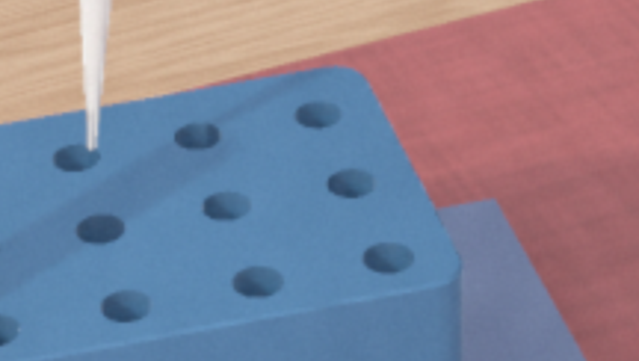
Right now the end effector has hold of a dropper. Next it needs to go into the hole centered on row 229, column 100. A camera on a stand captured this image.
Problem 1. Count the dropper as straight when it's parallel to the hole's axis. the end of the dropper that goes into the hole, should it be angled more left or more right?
right
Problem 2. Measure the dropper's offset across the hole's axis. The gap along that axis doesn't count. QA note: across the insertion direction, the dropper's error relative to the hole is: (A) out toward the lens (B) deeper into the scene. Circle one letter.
B
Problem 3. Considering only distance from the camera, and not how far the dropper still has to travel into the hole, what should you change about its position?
Move it closer to the camera
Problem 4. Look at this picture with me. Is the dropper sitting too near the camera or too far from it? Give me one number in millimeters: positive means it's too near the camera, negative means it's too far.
-12.7 mm
